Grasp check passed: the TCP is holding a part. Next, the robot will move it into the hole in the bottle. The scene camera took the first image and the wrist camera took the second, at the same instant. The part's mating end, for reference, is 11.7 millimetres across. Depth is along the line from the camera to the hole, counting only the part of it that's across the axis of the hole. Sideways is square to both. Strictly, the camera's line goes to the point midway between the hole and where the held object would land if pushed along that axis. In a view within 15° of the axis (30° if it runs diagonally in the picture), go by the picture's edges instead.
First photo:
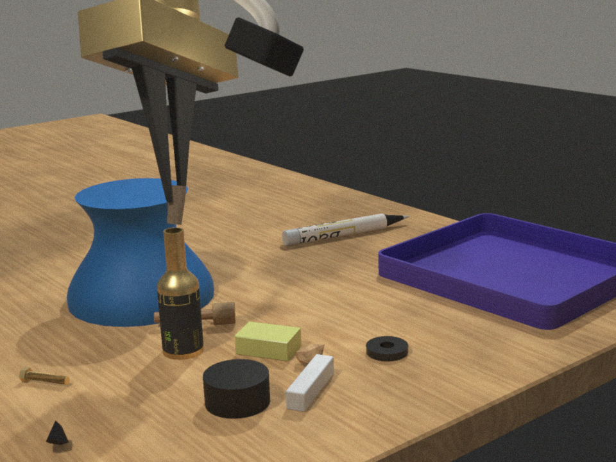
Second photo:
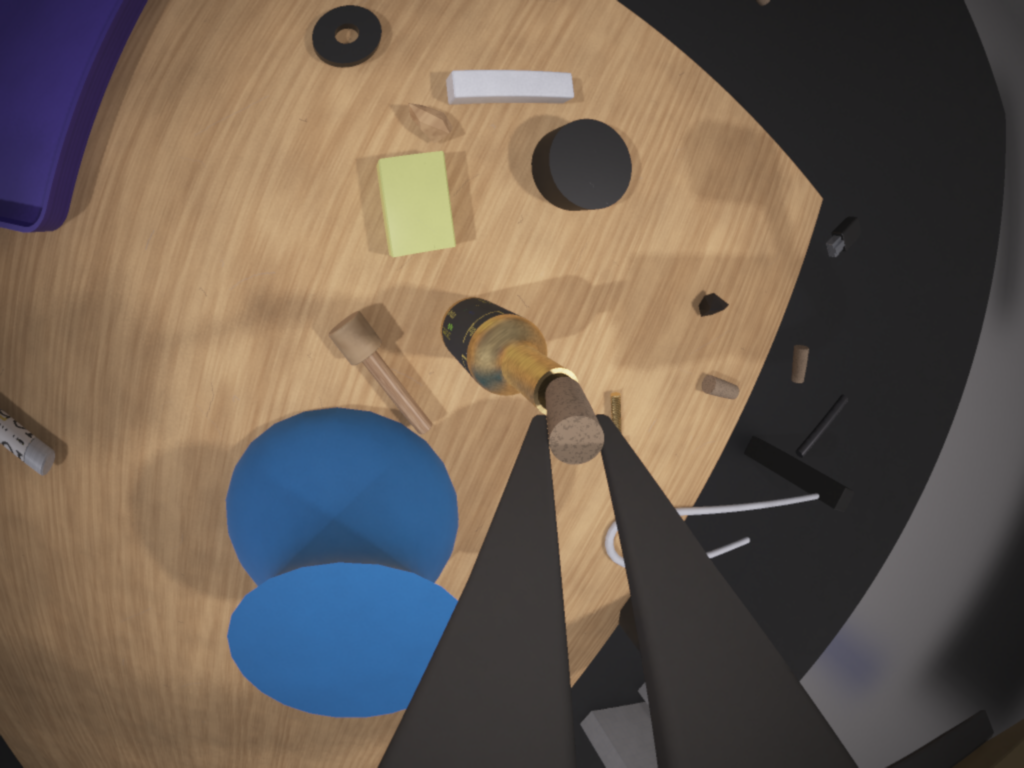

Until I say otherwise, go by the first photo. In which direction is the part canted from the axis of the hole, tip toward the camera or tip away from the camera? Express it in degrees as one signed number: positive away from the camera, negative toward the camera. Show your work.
If it were straight, the part would be seen about 73° from end-on
It's seen about 90° from end-on
Its rear end leans 90 - 73 = 17° away from the camera, so its tip points toward the camera
So: -17
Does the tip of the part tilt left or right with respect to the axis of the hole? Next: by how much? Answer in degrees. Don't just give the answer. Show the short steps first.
Tip at x=174, y=224
20 mm back along its center line: x=176, y=196
If it were straight, that would be at x=172, y=197
The difference has a component of 4.8 px right
At about 1.42 px/mm, that's 4.8 / 1.42 = 3.4 mm
Its rear end leans asin(3.4 / 20) = 10° that way, so its tip points left
So: Left, 10°
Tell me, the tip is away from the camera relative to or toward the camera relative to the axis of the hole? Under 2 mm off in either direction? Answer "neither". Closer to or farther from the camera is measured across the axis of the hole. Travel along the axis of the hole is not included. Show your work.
The first photo: tip at x=174, y=224, hole at x=173, y=230
The second photo: tip at x=564, y=394, hole at x=556, y=392
Let g be the gap along the axis, d the offset away from the first photo's camera, and s the offset to the right in the first photo
s ≈ 0.9 mm
In the first photo it looks 4.4 mm out along the axis: 0.95 g + 0.3 d = 4.4
In the second photo it looks -0.8 mm across the axis (down is positive): 0.97 d - 0.25 s = -0.8
Solving: g = 4.8 mm, d = -0.6 mm
So: neither
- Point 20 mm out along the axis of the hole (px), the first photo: x=171, y=203
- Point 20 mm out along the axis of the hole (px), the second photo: x=590, y=417
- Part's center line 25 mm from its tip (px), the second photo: x=575, y=435
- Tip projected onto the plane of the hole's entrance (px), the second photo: x=556, y=388
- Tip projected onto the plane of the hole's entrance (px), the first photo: x=174, y=230
